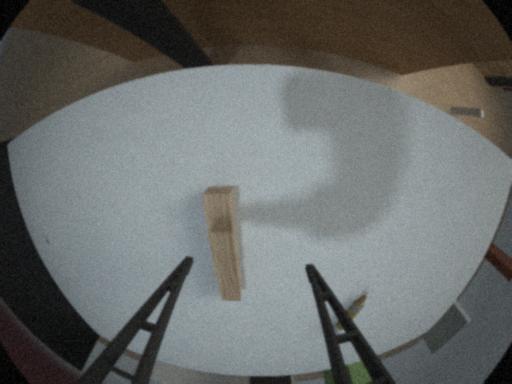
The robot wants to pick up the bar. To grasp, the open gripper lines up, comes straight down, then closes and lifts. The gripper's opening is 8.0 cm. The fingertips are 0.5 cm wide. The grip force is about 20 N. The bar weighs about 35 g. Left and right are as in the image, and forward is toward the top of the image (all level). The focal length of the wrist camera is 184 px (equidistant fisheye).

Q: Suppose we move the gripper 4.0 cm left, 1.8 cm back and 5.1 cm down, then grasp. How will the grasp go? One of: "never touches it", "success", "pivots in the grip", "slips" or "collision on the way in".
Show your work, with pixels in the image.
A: Open fingertips: [175, 237] and [252, 245]
Their height above the table: 0.6 cm
Way in: clear.
The fingers overlap it by 1.4 cm from their tips.
Width at the pads: 2.2 cm
Once gripped, the pads press on it about 10° from head-on.
Weight: about 35 g
Center of mass: [225, 253], 1.1 cm horizontally from the middle of where it's gripped
The pads can hold that.
Answer: success
